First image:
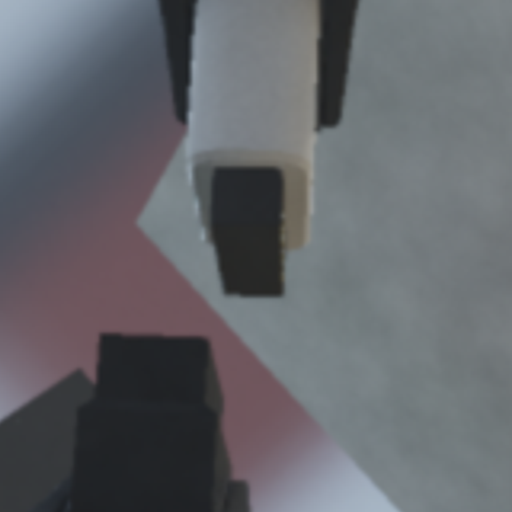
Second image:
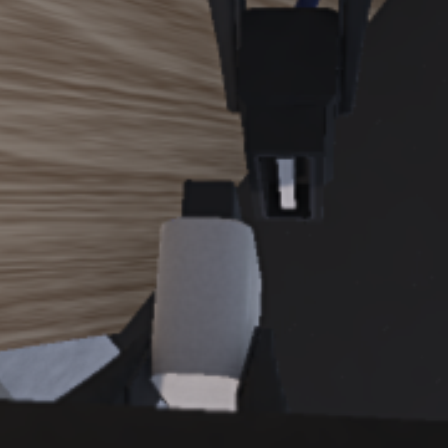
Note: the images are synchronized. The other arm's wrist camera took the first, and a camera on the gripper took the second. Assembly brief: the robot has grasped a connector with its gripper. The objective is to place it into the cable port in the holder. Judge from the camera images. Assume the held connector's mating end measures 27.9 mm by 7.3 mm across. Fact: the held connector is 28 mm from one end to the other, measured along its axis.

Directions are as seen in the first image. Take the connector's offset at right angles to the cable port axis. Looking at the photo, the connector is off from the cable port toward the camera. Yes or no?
Yes
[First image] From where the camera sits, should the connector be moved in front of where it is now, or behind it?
behind
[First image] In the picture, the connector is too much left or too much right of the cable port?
Too much right
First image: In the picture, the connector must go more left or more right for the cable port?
More left
